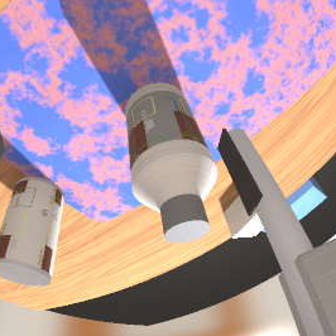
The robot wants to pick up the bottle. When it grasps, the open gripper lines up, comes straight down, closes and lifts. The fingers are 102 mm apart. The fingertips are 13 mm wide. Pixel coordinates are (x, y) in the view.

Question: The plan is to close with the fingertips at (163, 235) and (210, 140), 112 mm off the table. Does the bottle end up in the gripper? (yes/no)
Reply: yes
